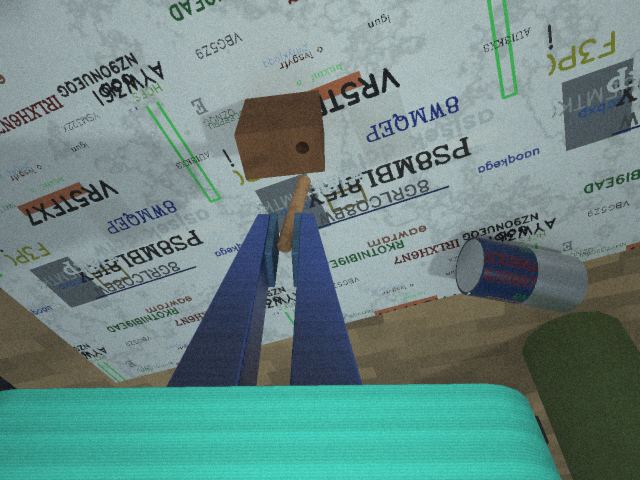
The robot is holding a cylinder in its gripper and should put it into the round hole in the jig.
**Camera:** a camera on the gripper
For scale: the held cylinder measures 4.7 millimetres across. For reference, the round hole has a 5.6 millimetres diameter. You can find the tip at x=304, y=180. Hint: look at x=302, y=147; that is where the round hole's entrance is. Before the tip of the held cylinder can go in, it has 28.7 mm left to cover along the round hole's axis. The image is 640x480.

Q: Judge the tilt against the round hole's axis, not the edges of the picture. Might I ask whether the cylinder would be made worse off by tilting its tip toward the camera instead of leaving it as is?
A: Yes
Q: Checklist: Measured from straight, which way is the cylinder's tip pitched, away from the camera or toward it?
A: The tip is pitched 6° toward the camera.
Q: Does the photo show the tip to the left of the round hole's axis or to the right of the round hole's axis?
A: right
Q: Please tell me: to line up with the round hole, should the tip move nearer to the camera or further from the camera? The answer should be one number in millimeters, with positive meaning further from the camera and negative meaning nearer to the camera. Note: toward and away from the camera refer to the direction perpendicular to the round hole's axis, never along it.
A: 2.6
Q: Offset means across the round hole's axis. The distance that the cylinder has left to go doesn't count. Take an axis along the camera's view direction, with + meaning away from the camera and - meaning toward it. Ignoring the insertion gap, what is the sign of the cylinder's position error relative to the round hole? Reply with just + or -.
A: -
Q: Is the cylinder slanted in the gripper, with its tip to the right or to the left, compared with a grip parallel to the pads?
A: right
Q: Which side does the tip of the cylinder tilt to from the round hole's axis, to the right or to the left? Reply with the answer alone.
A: right
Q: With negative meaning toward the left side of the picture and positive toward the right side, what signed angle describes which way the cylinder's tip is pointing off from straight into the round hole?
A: +9°
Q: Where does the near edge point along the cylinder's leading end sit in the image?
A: x=304, y=175
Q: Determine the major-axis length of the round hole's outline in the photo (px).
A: 14 px
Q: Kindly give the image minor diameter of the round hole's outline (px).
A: 12 px
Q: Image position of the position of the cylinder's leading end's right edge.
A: x=310, y=181
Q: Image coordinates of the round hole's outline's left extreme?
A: x=295, y=147
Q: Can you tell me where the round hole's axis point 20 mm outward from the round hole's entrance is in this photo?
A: x=300, y=173
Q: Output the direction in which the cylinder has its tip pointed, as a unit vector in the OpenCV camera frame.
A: [0.16, -0.70, 0.69]
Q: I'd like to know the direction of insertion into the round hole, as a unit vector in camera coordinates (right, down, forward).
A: [0.00, -0.64, 0.77]
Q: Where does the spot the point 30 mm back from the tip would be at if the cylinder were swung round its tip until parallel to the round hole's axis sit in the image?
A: x=301, y=234
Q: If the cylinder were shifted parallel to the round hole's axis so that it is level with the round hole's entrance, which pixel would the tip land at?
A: x=306, y=142
